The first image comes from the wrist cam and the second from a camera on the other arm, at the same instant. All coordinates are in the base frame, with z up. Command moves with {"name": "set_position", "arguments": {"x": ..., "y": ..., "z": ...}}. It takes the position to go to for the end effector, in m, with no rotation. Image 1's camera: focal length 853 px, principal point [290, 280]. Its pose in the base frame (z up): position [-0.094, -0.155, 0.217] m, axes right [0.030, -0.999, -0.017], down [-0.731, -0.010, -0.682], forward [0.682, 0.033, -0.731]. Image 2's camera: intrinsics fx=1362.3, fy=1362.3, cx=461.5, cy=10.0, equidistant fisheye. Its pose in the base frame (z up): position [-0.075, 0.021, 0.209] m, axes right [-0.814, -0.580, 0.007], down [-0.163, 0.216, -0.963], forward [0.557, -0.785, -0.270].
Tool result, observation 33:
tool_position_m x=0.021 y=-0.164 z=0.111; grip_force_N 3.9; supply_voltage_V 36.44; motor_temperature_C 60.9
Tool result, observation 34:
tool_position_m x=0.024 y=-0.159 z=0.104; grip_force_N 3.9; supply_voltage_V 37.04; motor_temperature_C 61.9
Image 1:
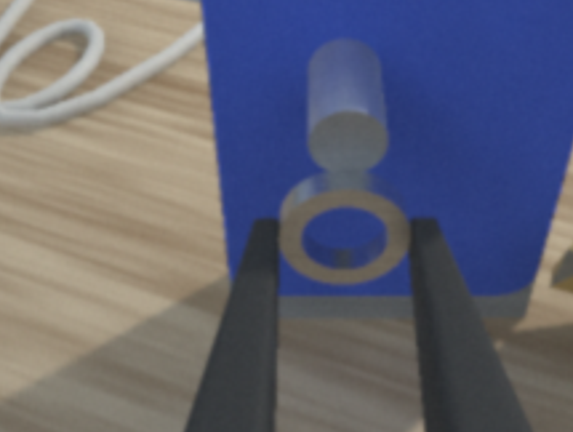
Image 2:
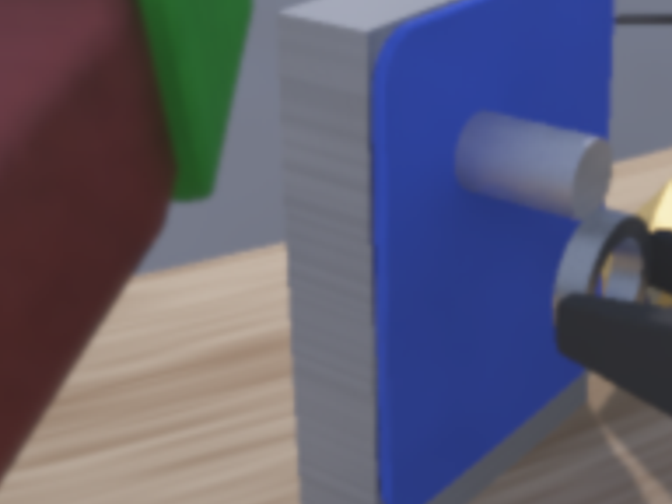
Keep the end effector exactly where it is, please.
{"name": "set_position", "arguments": {"x": 0.024, "y": -0.159, "z": 0.104}}
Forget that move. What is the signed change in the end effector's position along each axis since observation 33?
x=0.003 y=0.005 z=-0.007
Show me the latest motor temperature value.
61.9 C
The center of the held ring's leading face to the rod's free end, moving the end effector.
{"name": "set_position", "arguments": {"x": 0.024, "y": -0.159, "z": 0.122}}
